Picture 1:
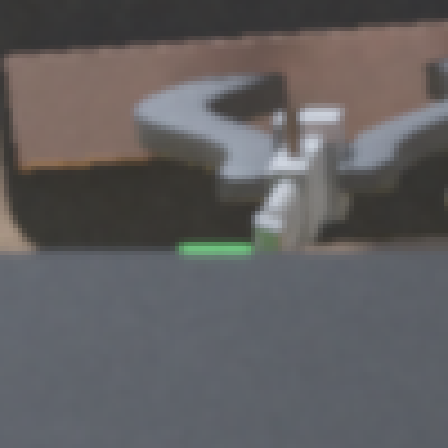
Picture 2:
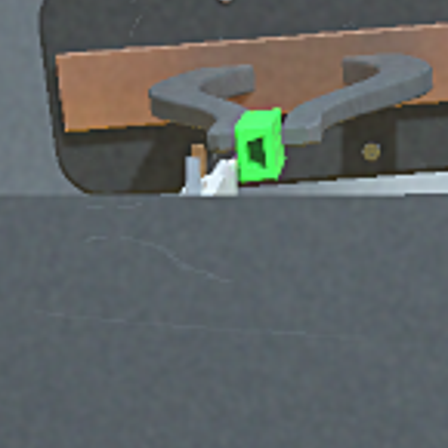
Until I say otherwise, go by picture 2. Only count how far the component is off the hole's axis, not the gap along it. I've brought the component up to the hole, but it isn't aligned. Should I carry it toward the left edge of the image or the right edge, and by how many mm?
The right edge, 2.3 mm
